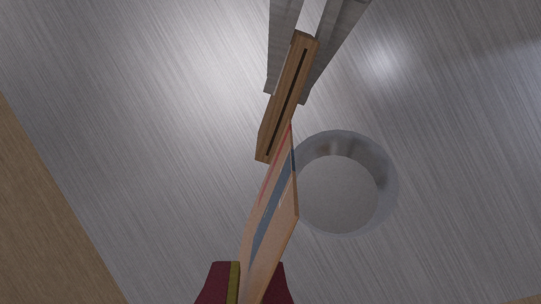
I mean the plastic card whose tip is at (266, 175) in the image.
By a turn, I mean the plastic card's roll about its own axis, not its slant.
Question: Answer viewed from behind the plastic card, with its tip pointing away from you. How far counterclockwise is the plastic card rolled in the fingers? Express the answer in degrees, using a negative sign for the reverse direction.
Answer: -21
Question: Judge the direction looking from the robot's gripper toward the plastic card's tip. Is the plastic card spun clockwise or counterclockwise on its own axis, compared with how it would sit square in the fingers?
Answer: clockwise
